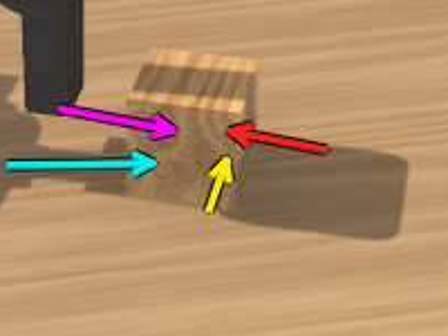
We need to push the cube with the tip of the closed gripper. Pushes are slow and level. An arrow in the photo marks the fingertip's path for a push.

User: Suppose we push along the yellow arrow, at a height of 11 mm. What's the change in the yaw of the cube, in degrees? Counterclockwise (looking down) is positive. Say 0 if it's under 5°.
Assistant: 27
